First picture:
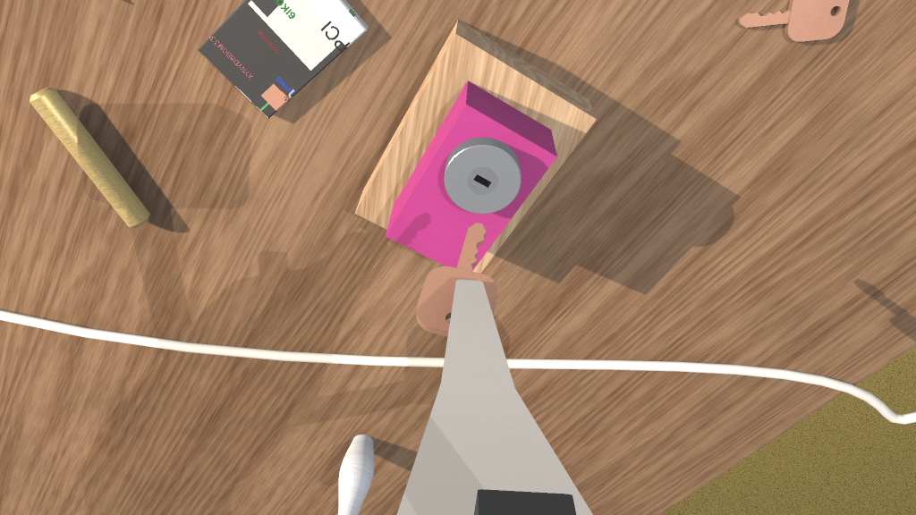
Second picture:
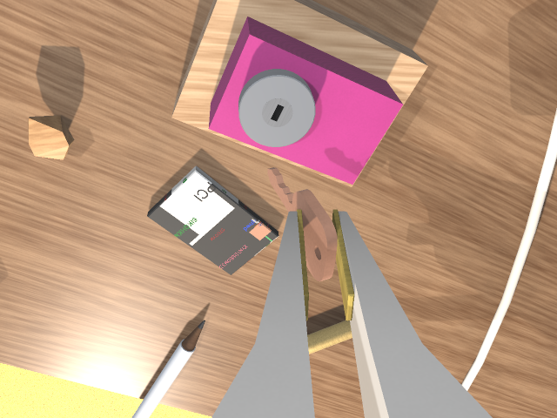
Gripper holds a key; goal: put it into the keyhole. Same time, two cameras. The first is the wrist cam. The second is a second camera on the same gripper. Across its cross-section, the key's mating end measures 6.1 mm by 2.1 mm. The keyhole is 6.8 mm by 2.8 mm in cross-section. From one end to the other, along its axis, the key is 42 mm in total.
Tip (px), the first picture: (479, 225)
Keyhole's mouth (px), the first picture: (482, 181)
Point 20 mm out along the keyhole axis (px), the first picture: (482, 206)
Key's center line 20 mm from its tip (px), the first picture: (465, 273)
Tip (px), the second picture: (270, 170)
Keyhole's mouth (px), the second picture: (277, 113)
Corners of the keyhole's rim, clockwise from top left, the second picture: (277, 104), (284, 106), (276, 121), (270, 119)
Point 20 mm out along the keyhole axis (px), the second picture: (281, 135)
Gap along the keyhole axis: 42.6 mm
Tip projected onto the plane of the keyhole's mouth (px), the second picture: (263, 116)
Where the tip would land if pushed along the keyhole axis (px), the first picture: (480, 168)
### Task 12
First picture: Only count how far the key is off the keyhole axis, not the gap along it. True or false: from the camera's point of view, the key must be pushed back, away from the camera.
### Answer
True
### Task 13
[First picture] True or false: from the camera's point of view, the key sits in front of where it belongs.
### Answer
True
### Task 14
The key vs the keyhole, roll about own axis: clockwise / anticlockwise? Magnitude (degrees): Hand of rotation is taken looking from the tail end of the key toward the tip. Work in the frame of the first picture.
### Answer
Anticlockwise, 25°
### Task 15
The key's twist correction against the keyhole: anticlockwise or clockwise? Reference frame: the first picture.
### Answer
The twist correction is clockwise.
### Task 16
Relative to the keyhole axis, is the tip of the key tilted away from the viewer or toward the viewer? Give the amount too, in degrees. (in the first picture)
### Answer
Toward, 18°
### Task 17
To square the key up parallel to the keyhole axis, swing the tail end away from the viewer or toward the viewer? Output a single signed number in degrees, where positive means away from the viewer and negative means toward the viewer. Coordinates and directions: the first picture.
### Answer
-18
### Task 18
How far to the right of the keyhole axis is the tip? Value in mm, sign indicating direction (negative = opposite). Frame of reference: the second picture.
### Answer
-5.7
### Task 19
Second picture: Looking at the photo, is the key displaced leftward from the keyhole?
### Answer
Yes
